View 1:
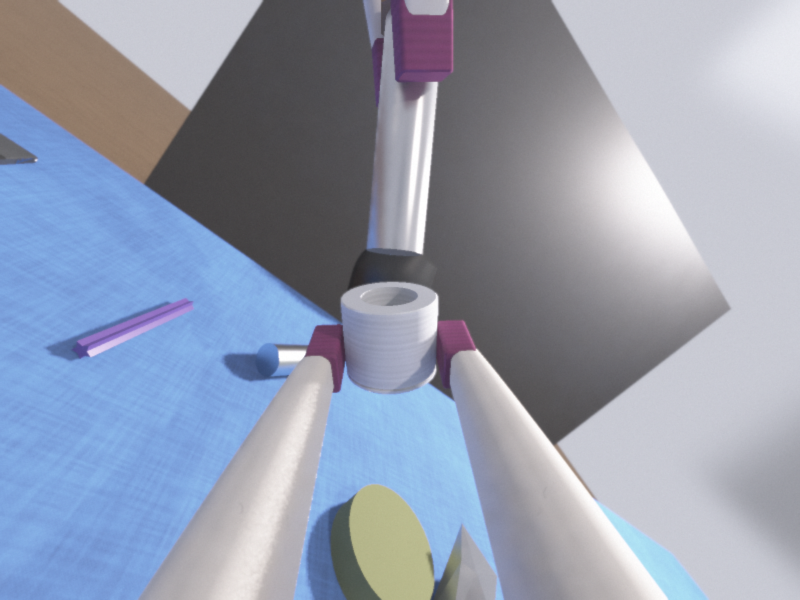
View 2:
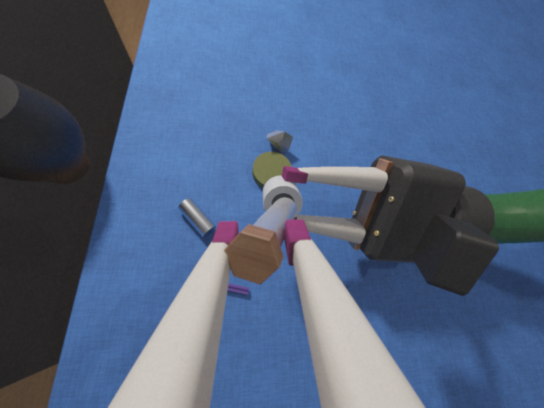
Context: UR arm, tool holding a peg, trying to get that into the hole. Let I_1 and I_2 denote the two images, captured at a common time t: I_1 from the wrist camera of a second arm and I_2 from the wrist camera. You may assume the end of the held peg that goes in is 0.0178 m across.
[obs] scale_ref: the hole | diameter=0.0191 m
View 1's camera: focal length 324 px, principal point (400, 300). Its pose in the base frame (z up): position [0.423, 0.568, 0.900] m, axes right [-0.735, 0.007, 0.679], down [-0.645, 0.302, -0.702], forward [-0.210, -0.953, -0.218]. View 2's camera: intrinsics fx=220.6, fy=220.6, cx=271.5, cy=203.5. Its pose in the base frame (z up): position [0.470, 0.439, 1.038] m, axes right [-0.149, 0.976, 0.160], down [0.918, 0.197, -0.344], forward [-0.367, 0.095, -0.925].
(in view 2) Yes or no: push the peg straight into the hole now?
No. Swing the peg's tail end 13° right and 14° farther from the camera, pivoting on its leading end. Shift the peg 0.20 cm farther from the camera. Then slide it straight in.
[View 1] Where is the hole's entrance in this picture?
(389, 295)
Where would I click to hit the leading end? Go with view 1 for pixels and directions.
(394, 252)
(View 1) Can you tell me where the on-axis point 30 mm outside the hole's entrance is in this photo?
(386, 201)
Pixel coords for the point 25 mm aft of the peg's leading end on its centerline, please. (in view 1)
(401, 173)
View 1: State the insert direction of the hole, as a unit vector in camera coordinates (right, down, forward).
[0.02, 0.94, 0.34]
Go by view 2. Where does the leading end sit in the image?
(284, 209)
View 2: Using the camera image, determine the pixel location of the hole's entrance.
(283, 204)
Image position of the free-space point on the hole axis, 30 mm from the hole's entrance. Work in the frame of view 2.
(287, 221)
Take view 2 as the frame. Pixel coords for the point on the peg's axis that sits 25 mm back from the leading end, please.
(278, 218)
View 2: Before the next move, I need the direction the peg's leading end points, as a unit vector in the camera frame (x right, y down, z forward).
[0.22, -0.22, 0.95]
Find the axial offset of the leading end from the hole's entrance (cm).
1.44
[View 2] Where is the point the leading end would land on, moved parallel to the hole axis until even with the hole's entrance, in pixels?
(283, 201)
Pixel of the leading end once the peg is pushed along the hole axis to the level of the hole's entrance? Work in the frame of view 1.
(395, 295)
